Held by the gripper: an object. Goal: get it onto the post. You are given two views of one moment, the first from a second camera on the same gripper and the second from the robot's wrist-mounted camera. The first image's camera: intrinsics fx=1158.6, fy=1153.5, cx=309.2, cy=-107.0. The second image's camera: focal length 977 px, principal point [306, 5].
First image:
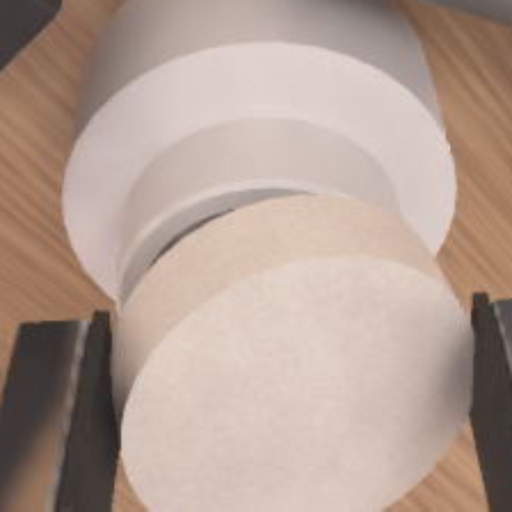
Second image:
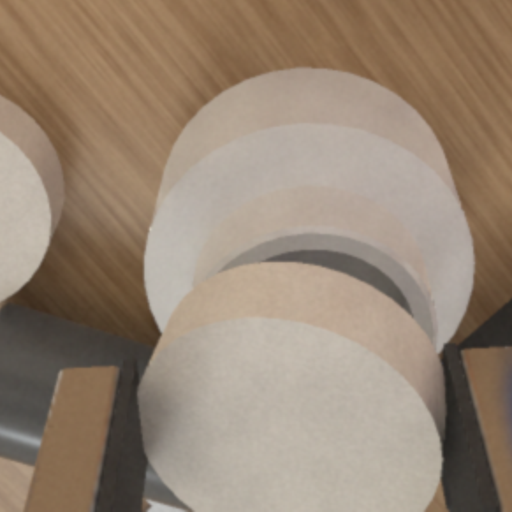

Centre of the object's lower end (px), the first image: [281, 338]
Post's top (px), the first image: [265, 298]
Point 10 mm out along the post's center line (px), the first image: [267, 355]
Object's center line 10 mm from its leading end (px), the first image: [301, 392]
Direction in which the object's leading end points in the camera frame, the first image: [-0.27, -0.35, 0.90]
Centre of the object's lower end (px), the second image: [300, 378]
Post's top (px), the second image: [312, 339]
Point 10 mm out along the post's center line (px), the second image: [313, 379]
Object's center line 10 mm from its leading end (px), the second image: [288, 427]
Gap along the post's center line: 8 mm
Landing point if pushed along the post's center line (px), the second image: [300, 345]
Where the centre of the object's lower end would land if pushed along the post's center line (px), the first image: [279, 292]
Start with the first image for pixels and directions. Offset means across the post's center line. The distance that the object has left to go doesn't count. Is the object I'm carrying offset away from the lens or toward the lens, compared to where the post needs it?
It's offset toward the lens.
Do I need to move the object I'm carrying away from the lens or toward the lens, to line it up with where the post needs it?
I need to move it away from the lens.
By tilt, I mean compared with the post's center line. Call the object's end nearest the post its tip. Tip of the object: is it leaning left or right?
Left.
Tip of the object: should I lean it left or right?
Right.
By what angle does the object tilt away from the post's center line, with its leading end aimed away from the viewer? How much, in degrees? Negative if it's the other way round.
+5
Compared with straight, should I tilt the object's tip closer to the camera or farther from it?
Closer to the camera.
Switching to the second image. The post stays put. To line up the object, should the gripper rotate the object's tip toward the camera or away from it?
Rotate the tip 5° away from the camera.
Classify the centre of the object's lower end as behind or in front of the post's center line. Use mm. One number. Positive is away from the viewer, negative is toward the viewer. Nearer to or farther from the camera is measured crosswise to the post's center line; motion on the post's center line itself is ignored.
+1
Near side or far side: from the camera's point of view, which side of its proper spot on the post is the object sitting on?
Far side
